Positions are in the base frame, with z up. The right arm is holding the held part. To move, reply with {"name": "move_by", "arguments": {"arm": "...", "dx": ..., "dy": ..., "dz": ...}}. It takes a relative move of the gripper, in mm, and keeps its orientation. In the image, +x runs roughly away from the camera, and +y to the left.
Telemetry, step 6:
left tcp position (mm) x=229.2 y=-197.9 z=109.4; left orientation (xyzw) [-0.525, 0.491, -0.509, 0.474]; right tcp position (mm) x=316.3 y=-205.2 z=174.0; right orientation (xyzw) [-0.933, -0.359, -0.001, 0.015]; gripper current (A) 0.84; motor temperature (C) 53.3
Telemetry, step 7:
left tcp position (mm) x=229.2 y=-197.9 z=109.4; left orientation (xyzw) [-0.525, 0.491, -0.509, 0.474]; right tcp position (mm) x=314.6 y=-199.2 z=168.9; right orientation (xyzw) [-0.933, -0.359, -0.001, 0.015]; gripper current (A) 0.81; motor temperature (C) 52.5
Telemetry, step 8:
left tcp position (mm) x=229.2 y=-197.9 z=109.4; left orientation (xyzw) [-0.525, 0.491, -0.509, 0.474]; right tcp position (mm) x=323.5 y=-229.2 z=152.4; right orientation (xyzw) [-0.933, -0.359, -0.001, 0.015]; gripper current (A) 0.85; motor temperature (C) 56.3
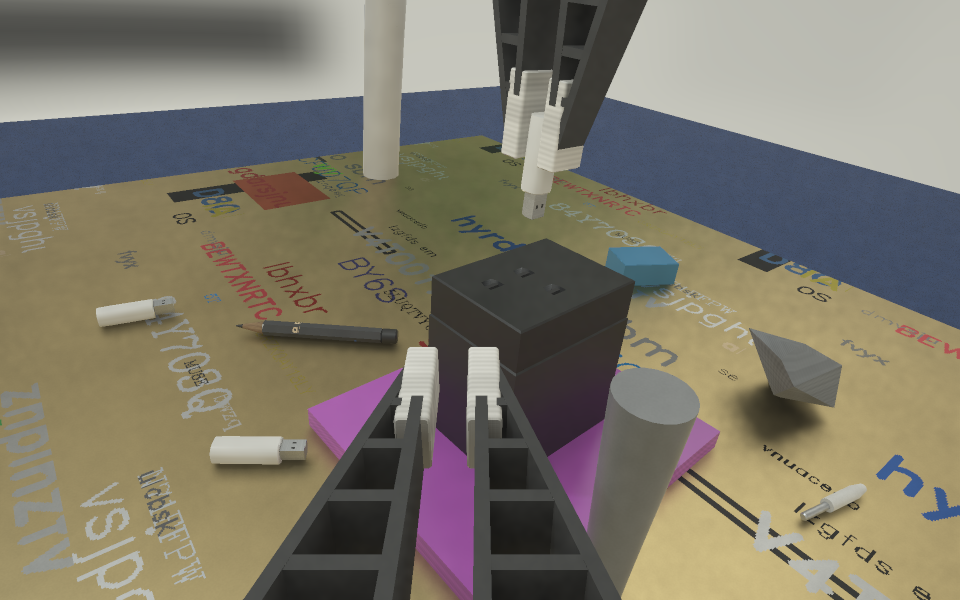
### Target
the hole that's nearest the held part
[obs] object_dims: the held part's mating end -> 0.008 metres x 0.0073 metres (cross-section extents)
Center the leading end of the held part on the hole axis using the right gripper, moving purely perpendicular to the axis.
{"name": "move_by", "arguments": {"arm": "right", "dx": -2.7, "dy": 1.0, "dz": 0.0}}
